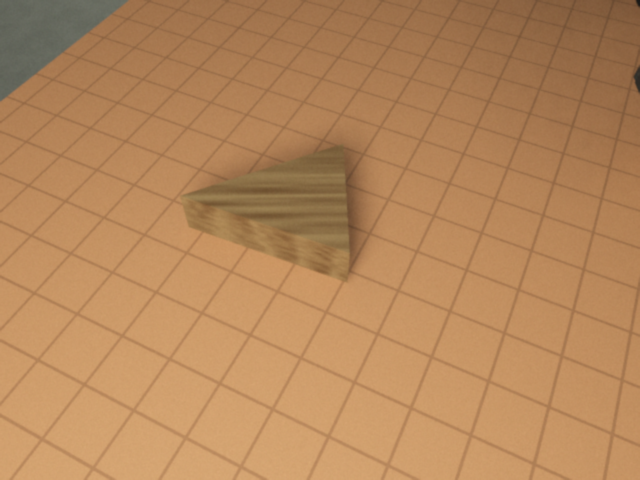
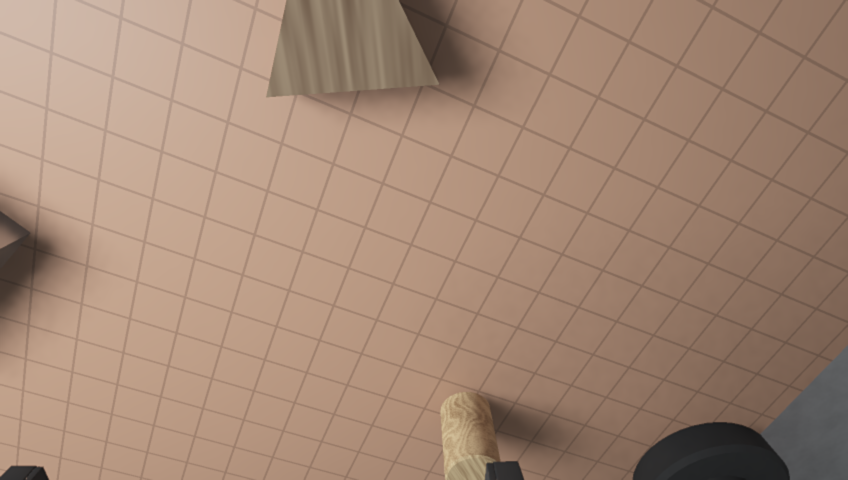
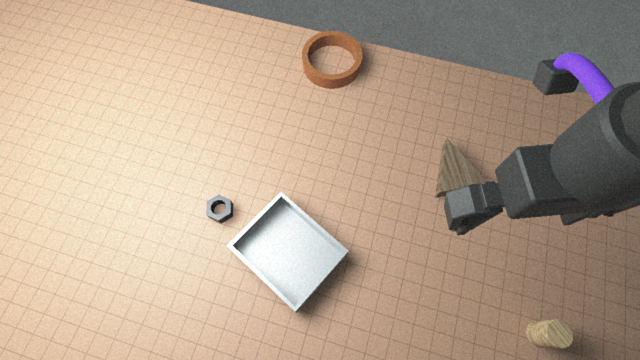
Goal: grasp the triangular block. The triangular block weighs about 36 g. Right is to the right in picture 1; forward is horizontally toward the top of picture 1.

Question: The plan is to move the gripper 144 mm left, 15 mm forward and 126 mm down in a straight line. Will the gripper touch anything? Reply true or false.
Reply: false
